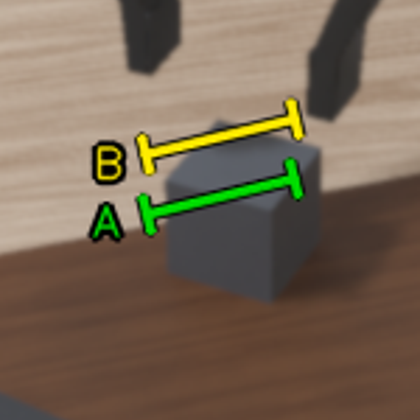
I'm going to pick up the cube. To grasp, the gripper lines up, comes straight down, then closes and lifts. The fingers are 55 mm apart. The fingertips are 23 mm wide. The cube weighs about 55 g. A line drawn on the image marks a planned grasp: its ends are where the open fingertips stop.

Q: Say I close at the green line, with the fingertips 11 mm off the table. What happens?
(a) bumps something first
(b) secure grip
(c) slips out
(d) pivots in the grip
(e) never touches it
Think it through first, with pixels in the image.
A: Open fingertips: [147, 214] and [294, 178]
Way in: clear.
The fingers overlap it by 29 mm from their tips.
They meet a corner or a slope.
That's too steep for friction to hold.
Answer: c
